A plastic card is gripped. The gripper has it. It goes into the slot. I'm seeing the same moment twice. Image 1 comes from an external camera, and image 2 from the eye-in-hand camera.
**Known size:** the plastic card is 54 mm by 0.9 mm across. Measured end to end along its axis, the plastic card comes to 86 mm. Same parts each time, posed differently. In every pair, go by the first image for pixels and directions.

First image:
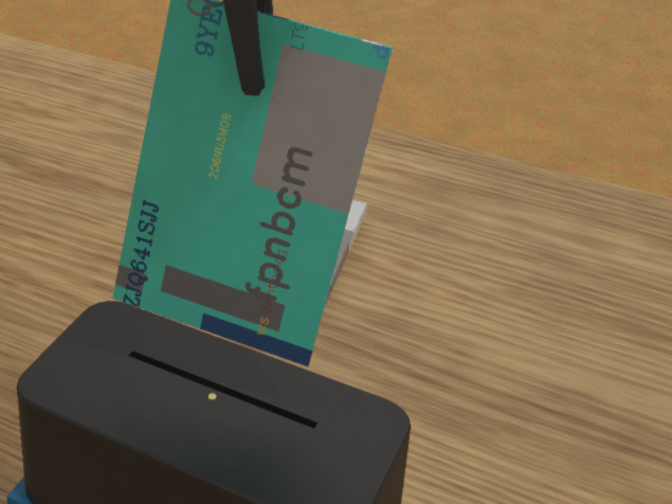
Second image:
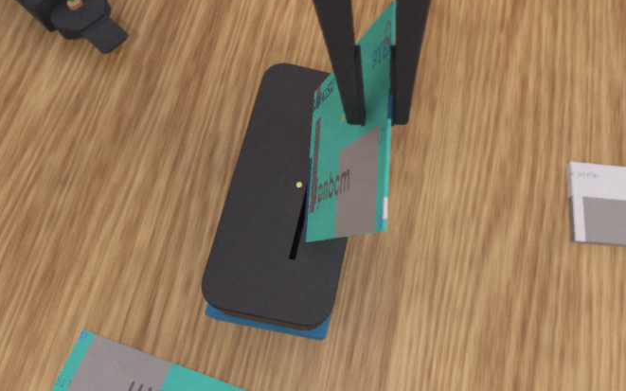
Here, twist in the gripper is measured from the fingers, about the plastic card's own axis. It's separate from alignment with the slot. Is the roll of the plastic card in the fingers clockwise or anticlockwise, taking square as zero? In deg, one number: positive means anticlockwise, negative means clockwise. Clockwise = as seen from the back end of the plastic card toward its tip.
-2.4
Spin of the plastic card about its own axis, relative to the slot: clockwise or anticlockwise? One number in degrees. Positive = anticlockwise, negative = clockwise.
9.9
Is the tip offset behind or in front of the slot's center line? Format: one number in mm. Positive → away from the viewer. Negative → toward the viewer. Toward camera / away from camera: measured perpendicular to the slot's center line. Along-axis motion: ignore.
0

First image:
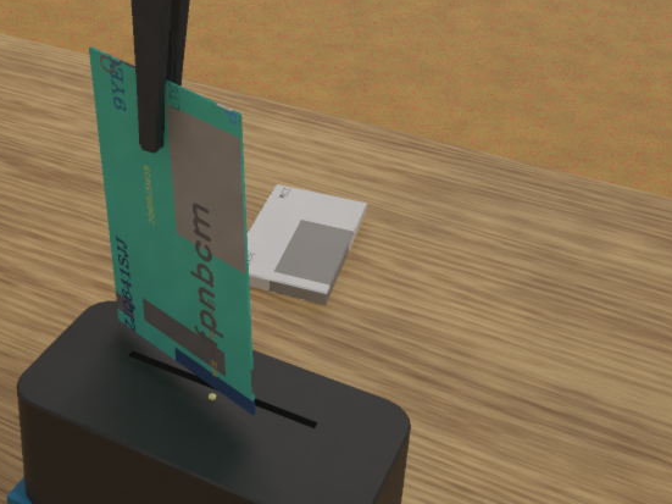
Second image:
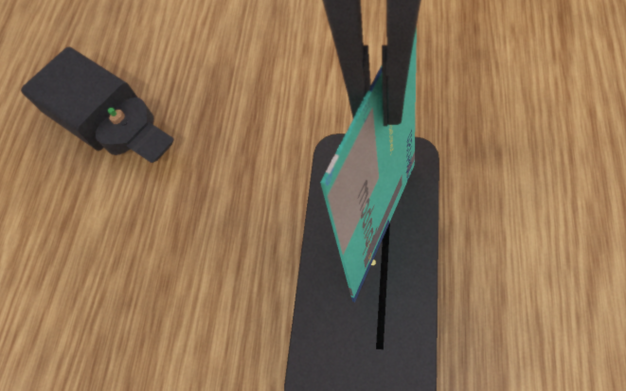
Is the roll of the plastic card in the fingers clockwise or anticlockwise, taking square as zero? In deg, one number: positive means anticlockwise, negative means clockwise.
-22.1
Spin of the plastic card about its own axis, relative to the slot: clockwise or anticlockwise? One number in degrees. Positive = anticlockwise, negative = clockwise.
-19.2
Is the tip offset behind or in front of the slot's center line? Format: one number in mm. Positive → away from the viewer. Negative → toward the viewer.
5

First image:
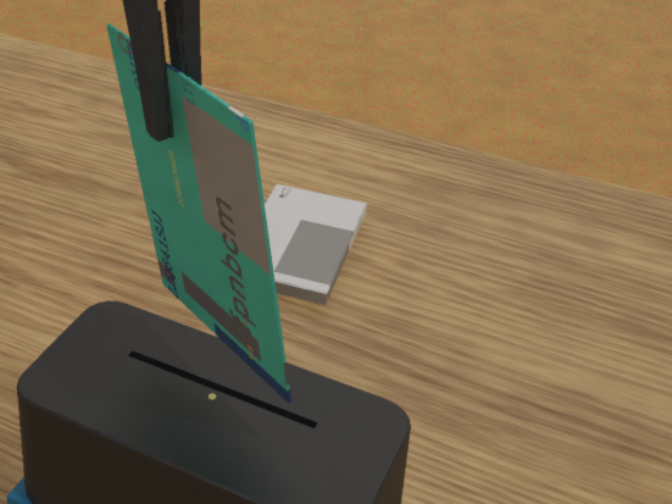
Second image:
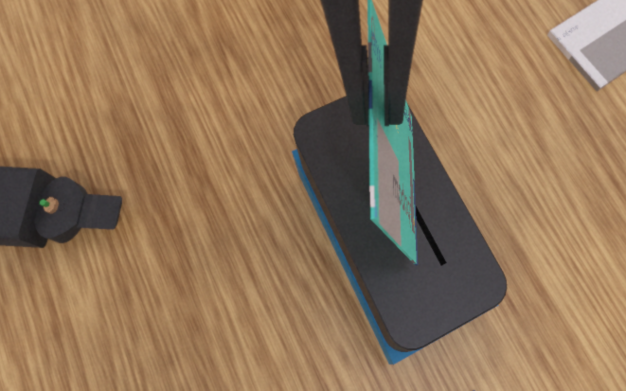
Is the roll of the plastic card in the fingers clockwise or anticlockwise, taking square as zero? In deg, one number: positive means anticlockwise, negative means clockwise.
1.5
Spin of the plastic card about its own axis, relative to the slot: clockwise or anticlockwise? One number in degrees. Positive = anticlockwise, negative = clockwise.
-26.0
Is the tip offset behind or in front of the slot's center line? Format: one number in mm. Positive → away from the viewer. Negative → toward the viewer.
0

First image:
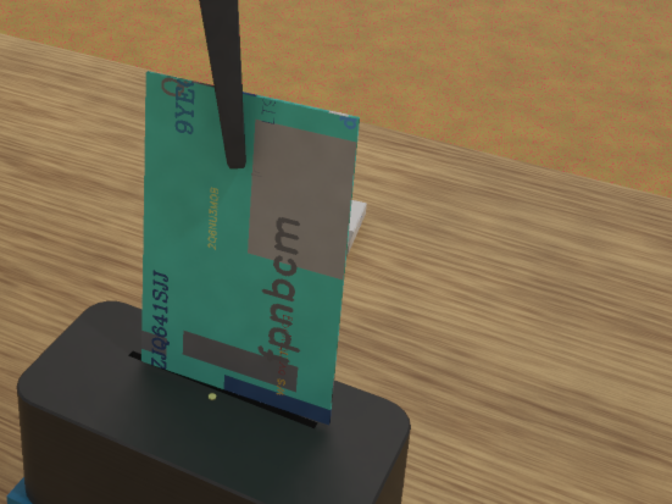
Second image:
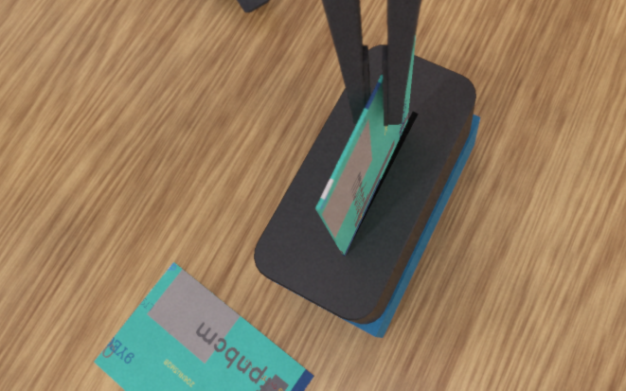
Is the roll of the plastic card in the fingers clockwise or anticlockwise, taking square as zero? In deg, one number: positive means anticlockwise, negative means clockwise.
-24.0
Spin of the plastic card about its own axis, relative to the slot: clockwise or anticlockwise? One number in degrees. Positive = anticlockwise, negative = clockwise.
2.7
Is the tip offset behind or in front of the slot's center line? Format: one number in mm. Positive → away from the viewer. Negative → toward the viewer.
-2
